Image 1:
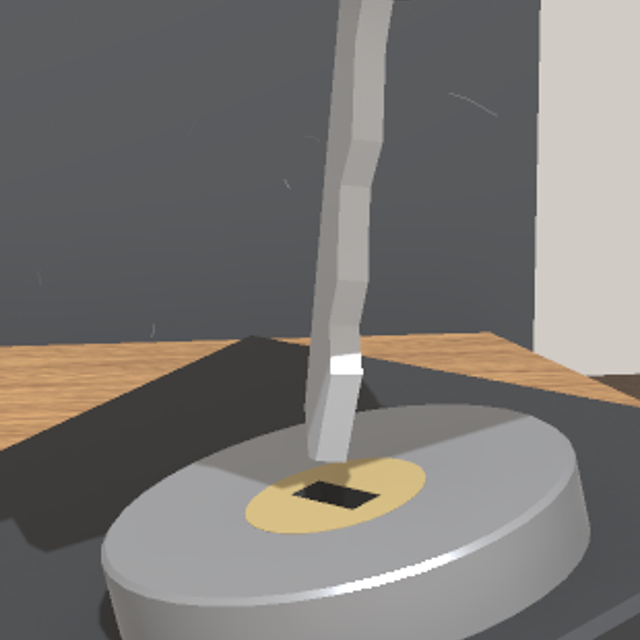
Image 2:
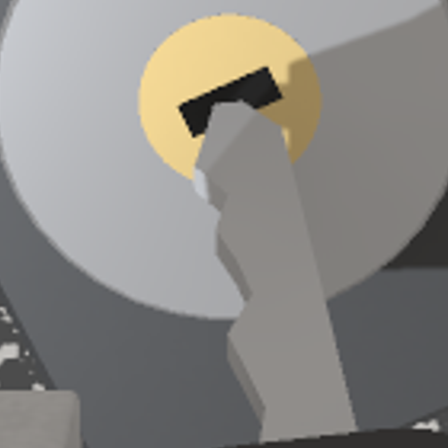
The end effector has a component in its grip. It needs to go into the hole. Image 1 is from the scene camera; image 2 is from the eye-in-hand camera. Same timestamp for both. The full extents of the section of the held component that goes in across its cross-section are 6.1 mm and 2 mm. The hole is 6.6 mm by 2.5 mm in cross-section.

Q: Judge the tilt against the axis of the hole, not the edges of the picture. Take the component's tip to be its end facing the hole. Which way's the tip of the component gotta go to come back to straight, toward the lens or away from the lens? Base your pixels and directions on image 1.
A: Away
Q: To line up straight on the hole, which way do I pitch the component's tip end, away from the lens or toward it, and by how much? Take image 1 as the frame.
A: Away from the lens, 13°
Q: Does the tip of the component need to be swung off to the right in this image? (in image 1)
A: Yes.
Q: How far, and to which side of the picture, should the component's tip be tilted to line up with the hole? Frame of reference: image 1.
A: 18° to the right
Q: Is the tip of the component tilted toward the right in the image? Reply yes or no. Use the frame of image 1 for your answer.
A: no
